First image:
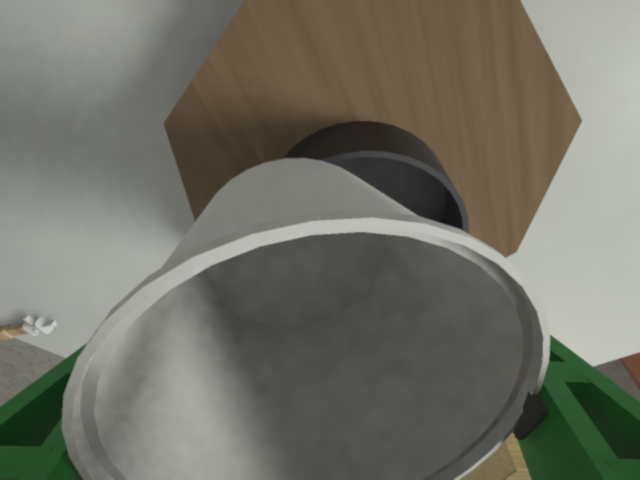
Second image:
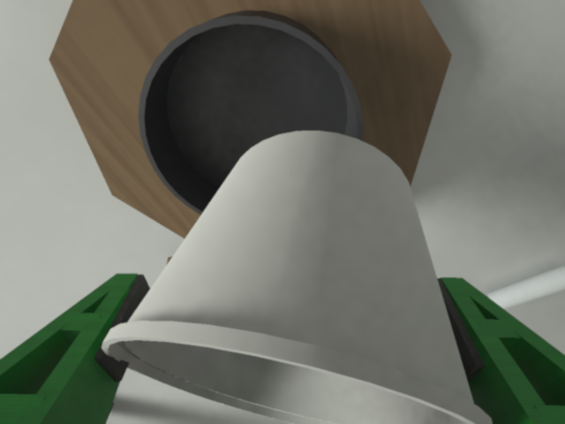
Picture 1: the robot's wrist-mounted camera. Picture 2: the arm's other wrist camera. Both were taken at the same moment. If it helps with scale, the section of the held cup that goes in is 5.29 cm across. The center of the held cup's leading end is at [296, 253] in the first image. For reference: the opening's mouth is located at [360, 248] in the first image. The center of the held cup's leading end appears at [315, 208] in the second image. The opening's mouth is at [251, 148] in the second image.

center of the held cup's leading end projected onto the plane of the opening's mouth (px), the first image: [300, 220]
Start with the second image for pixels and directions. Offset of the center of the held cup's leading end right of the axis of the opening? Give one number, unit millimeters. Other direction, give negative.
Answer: +20.3
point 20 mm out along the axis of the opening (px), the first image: [366, 294]
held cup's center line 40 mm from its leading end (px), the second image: [290, 349]
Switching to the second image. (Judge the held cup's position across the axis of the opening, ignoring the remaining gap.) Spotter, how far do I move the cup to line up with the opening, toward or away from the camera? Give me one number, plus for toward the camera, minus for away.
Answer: +11.0 mm
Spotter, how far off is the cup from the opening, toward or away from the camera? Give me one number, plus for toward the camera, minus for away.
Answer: -11.0 mm
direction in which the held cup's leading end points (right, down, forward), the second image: [0.20, -0.74, 0.64]
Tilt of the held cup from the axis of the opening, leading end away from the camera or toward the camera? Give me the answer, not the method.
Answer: toward
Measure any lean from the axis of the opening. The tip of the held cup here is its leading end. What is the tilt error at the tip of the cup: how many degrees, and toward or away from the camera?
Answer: 12° toward the camera
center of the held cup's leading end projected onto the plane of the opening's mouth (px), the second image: [312, 180]
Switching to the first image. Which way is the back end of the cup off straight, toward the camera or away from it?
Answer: Toward the camera, by 11°.
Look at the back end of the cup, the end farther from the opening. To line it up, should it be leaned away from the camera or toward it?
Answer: Away
